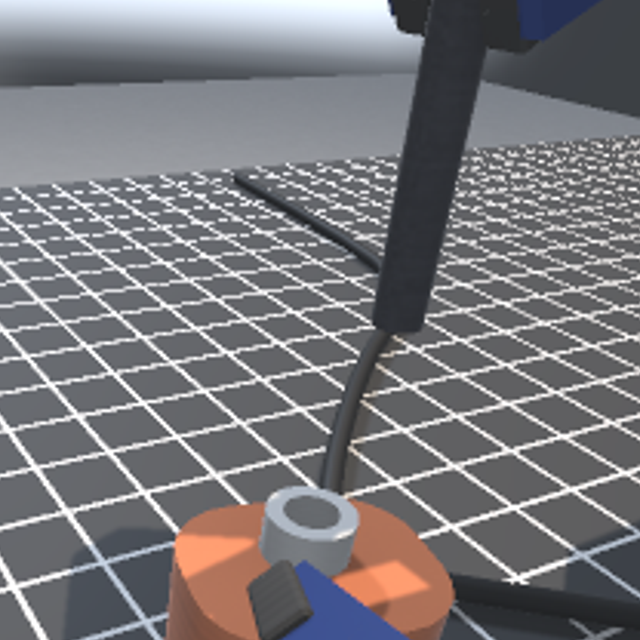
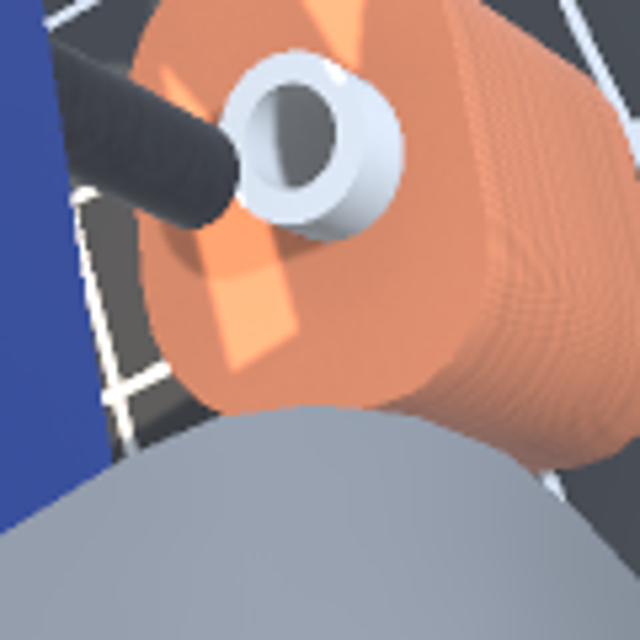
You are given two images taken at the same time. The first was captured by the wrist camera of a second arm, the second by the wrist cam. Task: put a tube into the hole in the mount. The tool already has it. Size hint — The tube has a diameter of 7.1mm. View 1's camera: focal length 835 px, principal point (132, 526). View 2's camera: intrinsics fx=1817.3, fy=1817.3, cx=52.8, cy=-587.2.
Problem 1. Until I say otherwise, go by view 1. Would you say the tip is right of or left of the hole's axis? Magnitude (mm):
5.5 mm right
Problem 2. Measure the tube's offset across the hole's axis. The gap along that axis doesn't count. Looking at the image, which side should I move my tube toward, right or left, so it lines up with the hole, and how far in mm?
Left, 5.5 mm
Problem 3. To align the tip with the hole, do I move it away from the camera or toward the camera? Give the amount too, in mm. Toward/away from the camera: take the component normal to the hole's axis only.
9.7 mm toward
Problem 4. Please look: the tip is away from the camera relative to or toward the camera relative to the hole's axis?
Away
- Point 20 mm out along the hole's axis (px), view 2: (167, 76)
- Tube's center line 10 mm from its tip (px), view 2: (117, 136)
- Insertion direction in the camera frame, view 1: [-0.04, 0.80, 0.60]
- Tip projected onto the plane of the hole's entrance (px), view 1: (356, 486)
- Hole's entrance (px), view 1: (312, 512)
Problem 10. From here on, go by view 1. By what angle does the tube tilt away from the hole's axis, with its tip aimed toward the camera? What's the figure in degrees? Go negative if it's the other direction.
-1
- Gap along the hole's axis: 26.9 mm
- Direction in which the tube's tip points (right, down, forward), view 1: [-0.01, 0.79, 0.61]
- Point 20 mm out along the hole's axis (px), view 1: (338, 391)
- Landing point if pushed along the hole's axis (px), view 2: (366, 247)
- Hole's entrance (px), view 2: (290, 135)
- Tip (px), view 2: (195, 175)
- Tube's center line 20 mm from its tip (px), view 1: (429, 169)
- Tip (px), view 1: (396, 323)
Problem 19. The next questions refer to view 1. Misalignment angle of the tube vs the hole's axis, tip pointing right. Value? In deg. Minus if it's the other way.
2
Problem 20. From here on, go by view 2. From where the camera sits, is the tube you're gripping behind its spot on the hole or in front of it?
In front
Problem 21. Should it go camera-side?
No.
